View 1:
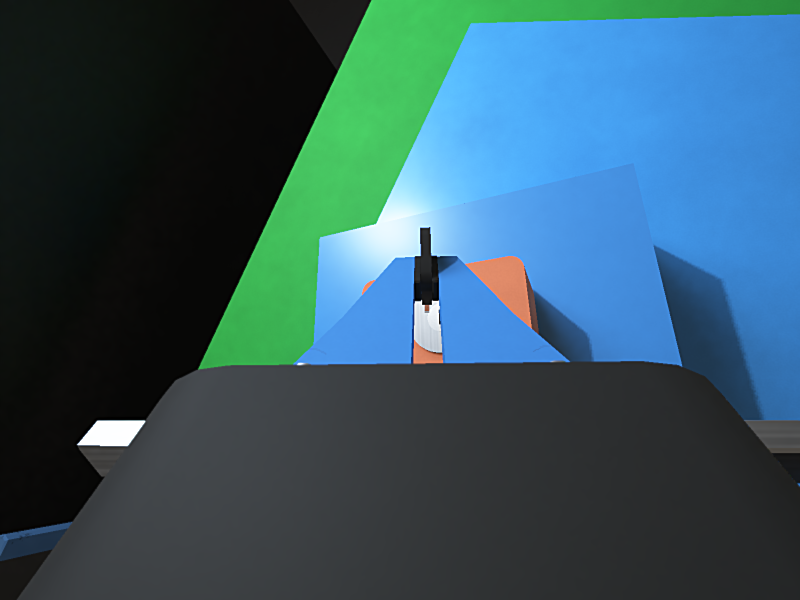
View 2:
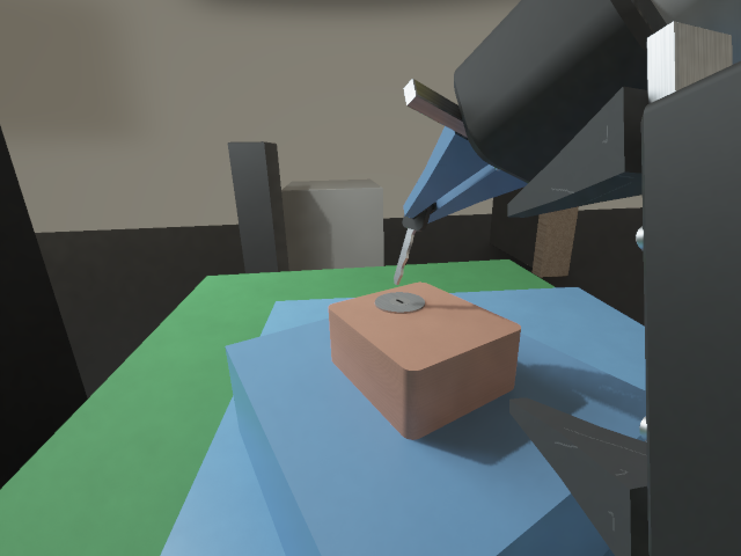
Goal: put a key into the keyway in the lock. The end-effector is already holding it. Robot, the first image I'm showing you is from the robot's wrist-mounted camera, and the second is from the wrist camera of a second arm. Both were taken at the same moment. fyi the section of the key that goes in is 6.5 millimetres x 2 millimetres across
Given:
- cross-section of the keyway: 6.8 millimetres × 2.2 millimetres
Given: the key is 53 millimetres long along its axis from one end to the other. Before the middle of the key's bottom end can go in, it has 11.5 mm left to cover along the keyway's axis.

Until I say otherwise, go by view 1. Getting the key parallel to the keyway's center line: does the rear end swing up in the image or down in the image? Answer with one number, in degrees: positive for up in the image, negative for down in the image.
0
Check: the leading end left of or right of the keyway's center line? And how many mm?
2 mm left
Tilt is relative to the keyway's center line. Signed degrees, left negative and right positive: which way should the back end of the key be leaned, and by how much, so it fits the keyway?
-20°
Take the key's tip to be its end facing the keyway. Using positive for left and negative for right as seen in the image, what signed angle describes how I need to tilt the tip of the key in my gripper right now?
-20°
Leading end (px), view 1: (427, 310)
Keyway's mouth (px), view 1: (441, 316)
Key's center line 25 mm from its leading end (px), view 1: (426, 289)
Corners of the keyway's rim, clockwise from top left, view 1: (438, 309), (443, 308), (444, 324), (439, 324)
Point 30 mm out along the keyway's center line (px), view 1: (415, 296)
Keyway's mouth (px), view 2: (399, 301)
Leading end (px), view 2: (396, 284)
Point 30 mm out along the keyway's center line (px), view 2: (399, 254)
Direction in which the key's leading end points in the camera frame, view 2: [-0.27, 0.96, 0.13]
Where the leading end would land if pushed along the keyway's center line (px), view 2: (396, 302)
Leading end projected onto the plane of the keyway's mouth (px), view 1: (436, 317)
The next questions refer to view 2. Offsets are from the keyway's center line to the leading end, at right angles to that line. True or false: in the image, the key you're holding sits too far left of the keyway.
True
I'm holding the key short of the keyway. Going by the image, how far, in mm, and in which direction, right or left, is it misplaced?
2 mm, left
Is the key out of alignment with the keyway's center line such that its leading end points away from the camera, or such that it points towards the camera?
Towards
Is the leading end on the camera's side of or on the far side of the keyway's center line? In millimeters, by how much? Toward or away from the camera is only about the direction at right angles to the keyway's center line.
1 mm to the camera's side
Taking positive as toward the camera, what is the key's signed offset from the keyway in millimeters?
+1 mm
